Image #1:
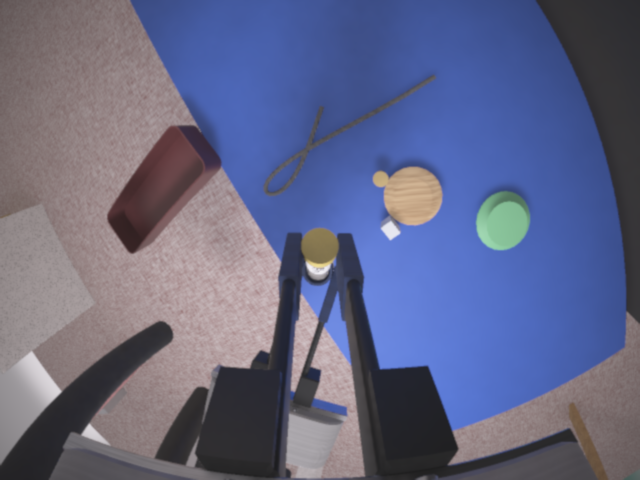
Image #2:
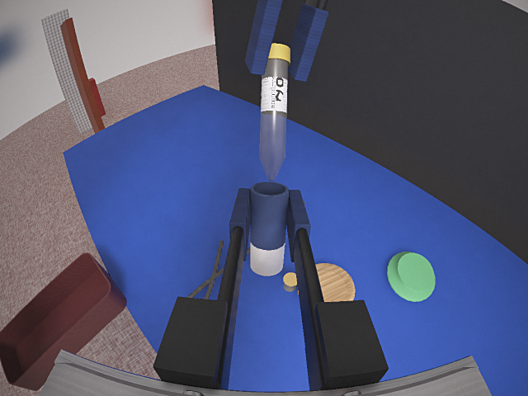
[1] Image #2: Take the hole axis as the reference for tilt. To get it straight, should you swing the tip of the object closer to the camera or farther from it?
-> farther

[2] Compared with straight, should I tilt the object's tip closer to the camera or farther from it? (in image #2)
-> Farther from the camera.
